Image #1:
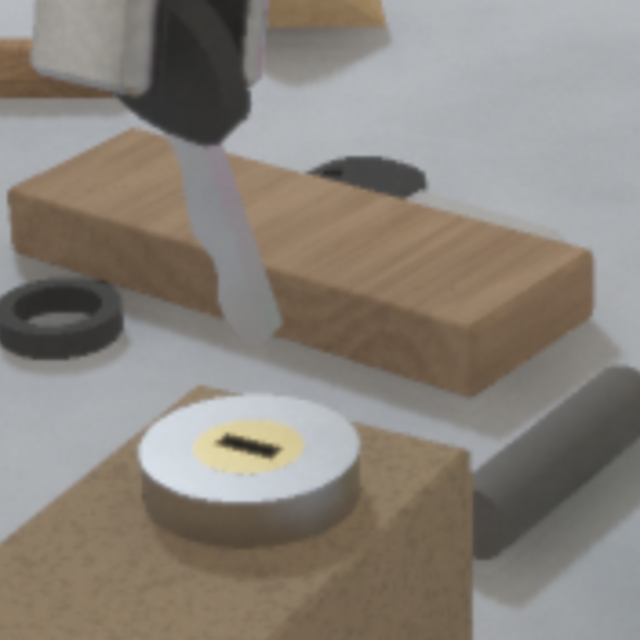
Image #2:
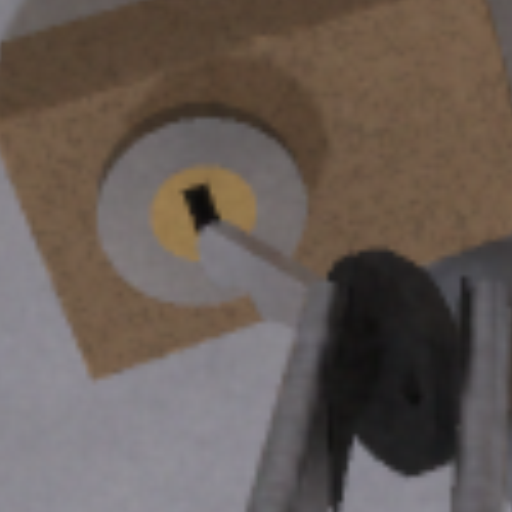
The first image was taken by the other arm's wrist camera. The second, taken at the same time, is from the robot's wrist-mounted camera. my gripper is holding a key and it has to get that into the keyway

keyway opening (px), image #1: (248, 446)
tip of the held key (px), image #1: (257, 336)
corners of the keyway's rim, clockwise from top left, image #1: (212, 445), (226, 433), (285, 447), (271, 459)
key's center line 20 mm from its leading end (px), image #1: (216, 216)
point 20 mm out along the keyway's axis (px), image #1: (241, 300)
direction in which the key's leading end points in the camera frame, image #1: [0.30, 0.69, 0.66]
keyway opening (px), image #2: (204, 213)
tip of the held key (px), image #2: (208, 245)
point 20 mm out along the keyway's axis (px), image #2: (214, 275)
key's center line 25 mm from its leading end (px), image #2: (302, 304)
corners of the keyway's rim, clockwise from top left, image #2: (181, 190), (206, 181), (226, 236), (201, 244)
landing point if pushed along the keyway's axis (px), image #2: (199, 199)
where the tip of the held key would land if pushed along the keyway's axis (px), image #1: (263, 450)
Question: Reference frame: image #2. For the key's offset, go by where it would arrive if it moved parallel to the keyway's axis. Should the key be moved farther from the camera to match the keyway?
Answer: Yes
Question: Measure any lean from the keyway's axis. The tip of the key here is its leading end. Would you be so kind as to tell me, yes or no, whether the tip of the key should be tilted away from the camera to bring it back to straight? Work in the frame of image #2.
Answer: No
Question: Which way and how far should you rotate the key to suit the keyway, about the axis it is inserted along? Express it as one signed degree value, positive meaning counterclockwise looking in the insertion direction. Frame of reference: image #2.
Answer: +14°
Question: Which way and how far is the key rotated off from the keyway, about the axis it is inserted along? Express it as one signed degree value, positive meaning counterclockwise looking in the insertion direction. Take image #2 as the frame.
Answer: -14°
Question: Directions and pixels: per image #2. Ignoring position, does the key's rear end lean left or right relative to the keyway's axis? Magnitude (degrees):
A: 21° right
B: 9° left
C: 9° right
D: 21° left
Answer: A
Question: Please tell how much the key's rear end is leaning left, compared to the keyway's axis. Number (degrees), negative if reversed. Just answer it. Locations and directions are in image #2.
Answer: -21
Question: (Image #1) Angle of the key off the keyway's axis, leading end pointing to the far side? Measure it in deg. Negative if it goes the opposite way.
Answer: 18
